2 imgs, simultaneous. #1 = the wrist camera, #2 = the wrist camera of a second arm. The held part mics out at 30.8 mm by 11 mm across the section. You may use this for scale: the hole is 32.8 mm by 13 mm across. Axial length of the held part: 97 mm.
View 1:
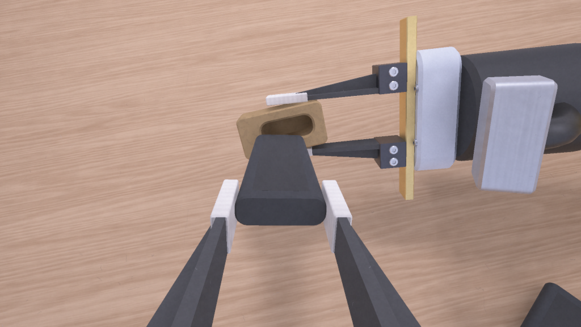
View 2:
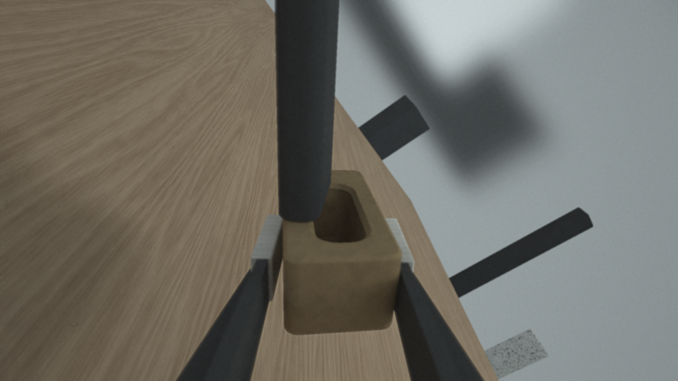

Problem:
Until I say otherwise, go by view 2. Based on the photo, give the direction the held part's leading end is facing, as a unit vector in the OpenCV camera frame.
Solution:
[-0.05, 0.91, 0.41]
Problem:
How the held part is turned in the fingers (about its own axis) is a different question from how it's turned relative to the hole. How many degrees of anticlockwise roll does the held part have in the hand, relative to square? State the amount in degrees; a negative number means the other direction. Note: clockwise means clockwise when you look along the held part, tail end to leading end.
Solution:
0
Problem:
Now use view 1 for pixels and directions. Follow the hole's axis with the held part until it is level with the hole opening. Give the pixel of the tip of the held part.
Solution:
(279, 143)
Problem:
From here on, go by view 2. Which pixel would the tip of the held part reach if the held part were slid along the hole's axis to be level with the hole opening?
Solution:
(307, 198)
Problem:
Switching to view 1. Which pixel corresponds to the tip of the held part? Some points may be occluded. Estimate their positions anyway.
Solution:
(279, 143)
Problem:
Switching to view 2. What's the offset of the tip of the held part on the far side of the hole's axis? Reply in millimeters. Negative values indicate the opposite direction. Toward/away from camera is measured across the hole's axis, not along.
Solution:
5.6
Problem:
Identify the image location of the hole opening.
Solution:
(335, 208)
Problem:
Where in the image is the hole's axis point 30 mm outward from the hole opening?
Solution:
(341, 99)
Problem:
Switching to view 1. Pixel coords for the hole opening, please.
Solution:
(287, 129)
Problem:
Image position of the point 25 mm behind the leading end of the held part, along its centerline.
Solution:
(280, 153)
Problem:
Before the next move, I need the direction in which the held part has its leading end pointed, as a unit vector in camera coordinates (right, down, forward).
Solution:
[-0.04, -0.30, 0.95]
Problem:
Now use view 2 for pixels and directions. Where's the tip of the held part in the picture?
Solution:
(307, 197)
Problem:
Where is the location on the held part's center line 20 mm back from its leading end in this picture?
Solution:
(308, 130)
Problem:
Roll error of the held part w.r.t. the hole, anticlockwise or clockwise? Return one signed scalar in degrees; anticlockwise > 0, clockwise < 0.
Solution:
-14
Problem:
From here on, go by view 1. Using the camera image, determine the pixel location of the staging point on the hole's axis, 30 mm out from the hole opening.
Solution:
(288, 140)
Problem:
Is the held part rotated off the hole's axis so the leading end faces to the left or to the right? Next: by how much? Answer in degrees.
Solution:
0°
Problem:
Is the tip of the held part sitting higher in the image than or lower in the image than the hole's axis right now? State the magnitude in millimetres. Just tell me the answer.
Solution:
8.7 mm lower
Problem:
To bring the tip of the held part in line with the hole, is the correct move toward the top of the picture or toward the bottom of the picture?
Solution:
Up
